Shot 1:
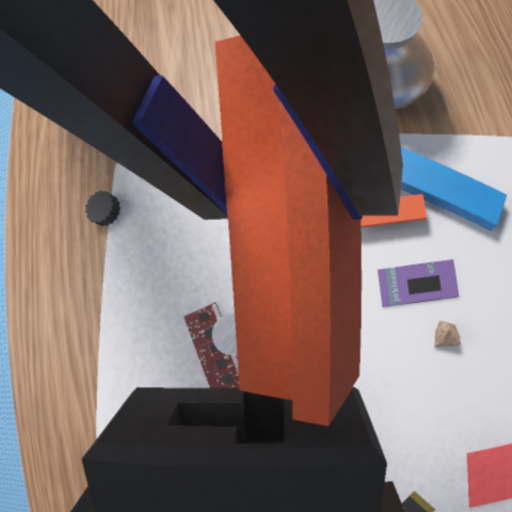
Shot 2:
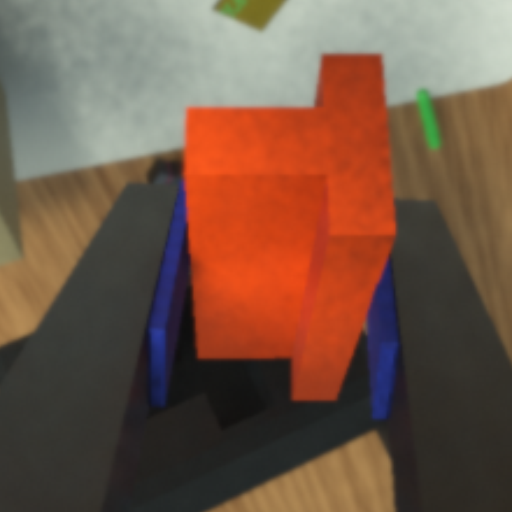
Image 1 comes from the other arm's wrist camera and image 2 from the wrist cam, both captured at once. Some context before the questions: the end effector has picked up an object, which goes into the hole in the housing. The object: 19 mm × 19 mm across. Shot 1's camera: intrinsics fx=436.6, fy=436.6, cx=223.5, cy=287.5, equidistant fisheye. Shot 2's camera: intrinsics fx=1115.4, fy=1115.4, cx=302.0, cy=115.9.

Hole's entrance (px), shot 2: (176, 368)
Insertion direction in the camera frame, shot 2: [-0.05, 0.50, 0.86]
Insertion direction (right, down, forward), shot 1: [0.06, 0.98, 0.19]
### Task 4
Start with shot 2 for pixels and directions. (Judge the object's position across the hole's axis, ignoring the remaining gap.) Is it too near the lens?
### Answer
No
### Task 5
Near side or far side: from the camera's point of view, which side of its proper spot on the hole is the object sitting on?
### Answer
Far side
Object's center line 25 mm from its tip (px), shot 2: (272, 272)
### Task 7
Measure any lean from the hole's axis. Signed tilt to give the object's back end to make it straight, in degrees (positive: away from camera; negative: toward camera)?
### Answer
+2°
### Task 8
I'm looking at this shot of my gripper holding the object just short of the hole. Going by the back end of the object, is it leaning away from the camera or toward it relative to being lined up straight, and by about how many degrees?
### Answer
Toward the camera, 2°
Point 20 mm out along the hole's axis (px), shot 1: (221, 313)
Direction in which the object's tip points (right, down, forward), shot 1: [0.07, 0.97, 0.23]
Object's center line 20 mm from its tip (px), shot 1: (292, 281)
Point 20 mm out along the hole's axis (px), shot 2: (169, 320)
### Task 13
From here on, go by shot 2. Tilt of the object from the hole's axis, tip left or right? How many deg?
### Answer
1° left
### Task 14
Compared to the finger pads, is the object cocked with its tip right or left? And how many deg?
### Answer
1° left
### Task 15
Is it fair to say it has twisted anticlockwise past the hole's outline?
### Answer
No
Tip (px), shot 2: (265, 333)
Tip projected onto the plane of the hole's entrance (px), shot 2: (265, 347)
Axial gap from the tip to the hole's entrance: 5.9 mm
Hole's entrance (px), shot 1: (227, 414)
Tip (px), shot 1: (295, 390)
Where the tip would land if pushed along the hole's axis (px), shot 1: (295, 419)
